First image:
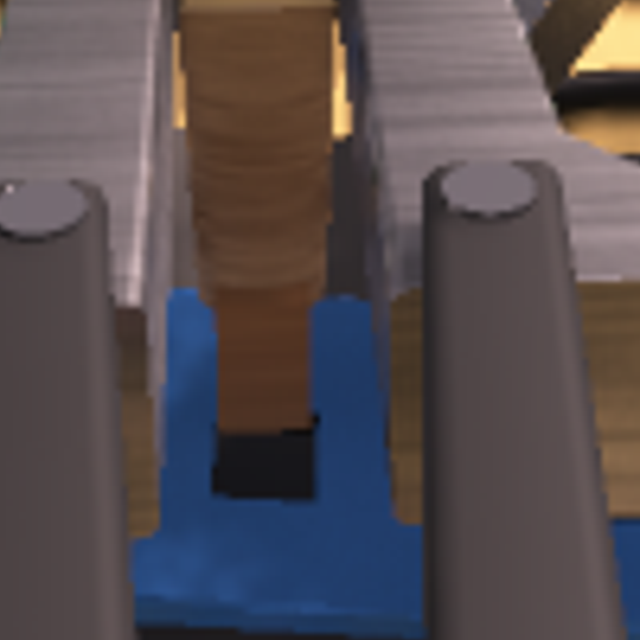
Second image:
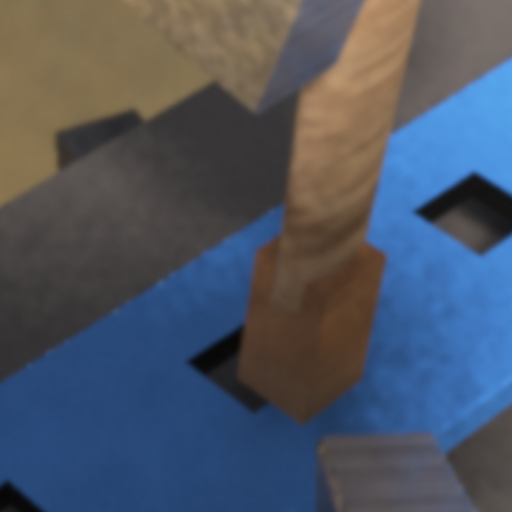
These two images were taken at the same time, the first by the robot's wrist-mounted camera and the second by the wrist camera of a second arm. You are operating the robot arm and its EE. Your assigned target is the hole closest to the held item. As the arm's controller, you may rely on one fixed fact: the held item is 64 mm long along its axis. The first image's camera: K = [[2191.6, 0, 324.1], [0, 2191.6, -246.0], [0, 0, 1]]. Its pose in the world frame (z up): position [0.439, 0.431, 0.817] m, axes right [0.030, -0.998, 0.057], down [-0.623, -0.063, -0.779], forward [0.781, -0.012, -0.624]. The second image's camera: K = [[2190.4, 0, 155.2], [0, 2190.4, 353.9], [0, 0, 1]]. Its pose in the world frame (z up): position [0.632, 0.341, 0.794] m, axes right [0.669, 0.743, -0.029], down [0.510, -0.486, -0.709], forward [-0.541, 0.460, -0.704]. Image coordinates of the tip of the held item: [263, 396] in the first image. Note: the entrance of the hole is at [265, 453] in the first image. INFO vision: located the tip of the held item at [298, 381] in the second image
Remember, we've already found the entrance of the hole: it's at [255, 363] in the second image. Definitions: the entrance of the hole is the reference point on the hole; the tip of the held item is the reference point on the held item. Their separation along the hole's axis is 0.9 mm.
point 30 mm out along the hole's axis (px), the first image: [282, 206]
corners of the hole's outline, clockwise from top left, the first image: [217, 406], [318, 412], [315, 502], [210, 496]
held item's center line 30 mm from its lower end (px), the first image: [259, 118]
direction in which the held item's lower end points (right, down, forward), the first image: [0.00, 0.84, 0.55]
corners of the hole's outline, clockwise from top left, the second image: [185, 362], [256, 314], [325, 364], [253, 413]
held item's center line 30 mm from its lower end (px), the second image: [350, 97]
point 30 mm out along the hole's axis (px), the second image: [256, 72]
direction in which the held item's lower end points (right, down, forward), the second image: [-0.08, 0.68, 0.73]
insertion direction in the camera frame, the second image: [0.03, 0.71, 0.70]
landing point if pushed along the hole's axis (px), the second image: [298, 389]
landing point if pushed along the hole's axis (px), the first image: [263, 403]
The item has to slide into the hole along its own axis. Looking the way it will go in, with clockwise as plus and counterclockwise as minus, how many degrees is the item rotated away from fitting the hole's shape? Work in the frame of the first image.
-5°
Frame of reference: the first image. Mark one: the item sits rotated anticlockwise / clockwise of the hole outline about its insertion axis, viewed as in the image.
anticlockwise
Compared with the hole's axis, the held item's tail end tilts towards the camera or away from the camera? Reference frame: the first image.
away
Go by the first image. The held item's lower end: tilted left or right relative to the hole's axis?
right
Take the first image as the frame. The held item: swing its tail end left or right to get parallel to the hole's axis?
right
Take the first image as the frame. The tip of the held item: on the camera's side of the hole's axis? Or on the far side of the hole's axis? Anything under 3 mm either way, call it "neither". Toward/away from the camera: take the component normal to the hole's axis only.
far side
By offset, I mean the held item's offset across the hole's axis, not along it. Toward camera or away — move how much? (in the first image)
5 mm toward the camera.
